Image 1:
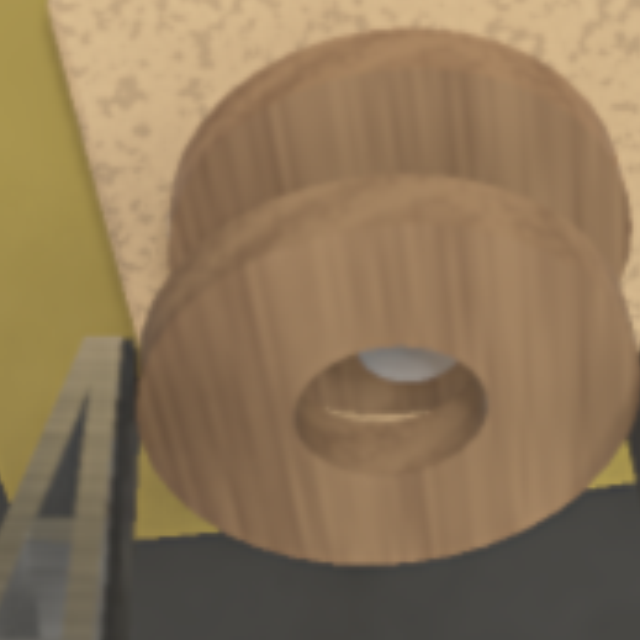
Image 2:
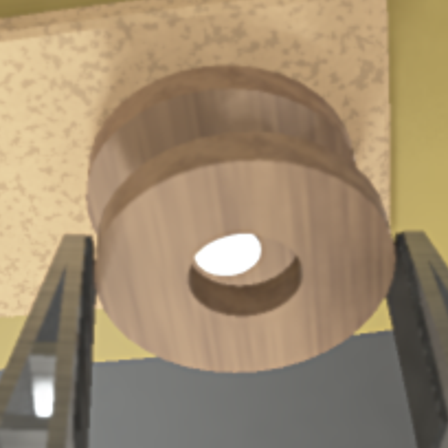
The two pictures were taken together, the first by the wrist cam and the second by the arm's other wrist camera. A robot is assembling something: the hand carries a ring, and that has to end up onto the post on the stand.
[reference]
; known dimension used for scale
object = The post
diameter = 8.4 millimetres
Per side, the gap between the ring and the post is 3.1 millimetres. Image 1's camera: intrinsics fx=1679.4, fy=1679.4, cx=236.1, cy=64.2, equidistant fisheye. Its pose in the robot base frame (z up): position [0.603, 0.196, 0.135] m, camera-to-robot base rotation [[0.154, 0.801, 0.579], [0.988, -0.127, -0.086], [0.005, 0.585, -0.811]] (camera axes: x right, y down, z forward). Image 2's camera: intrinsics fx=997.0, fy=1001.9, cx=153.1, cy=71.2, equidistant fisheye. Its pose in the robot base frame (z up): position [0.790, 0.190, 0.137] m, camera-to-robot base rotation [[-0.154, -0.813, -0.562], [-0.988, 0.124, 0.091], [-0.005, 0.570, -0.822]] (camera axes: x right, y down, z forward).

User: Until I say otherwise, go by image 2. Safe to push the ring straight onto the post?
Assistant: Yes. It's lined up and straight, so slide it straight on.
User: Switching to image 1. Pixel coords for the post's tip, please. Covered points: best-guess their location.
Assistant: x=412, y=344
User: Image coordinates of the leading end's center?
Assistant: x=385, y=359
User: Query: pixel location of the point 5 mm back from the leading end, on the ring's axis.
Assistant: x=390, y=407
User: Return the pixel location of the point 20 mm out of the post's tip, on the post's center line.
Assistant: x=434, y=548
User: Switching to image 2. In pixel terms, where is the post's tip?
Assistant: x=227, y=251
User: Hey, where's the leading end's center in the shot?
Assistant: x=242, y=246
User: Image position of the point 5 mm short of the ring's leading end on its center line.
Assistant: x=245, y=274
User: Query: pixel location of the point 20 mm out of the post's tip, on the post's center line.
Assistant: x=235, y=371
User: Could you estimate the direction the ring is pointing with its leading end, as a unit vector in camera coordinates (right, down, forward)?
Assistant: [0.01, -0.56, 0.83]
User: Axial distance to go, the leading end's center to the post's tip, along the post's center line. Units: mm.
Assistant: 0 mm
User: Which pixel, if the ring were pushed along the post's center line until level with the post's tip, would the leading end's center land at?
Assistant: x=242, y=244
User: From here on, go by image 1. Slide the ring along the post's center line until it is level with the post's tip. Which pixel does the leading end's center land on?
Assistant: x=385, y=356
